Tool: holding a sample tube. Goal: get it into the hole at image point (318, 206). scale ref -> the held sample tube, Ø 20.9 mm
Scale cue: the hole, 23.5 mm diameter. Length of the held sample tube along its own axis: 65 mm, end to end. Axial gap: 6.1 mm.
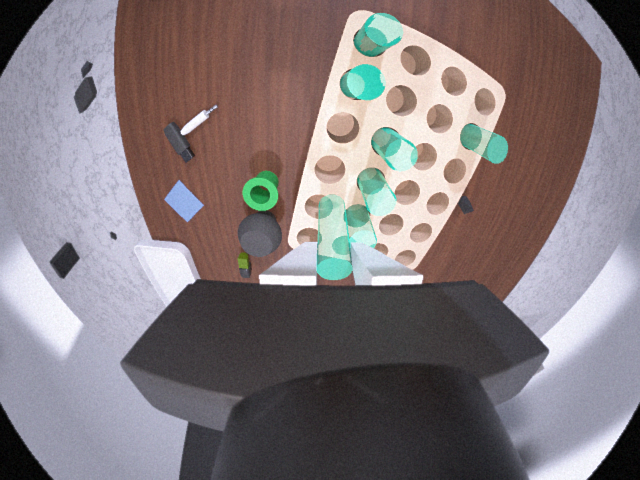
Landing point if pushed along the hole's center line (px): (331, 201)
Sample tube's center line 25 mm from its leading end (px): (332, 225)
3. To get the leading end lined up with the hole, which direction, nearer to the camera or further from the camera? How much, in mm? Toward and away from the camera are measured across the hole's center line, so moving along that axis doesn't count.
5.1 mm further
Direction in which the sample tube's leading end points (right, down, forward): [0.02, -0.70, 0.72]
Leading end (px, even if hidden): (331, 204)
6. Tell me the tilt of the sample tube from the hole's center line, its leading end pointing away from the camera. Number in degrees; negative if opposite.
-6
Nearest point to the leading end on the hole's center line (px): (318, 210)
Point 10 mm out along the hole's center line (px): (318, 213)
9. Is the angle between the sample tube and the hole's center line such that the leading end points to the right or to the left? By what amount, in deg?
1° right
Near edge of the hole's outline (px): (318, 194)
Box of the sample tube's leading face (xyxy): [320, 194, 343, 214]
